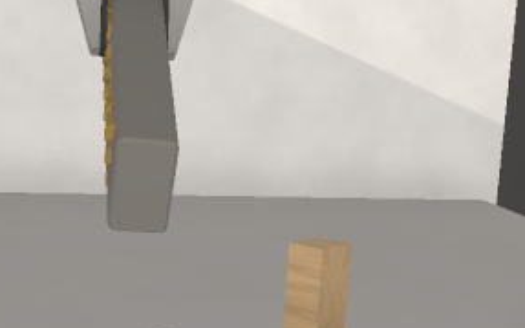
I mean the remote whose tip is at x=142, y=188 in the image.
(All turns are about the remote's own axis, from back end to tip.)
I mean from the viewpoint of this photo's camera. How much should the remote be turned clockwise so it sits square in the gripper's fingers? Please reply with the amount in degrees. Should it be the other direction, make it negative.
-2.8

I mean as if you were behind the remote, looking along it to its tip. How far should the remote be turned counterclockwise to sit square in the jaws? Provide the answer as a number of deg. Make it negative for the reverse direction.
-2.8
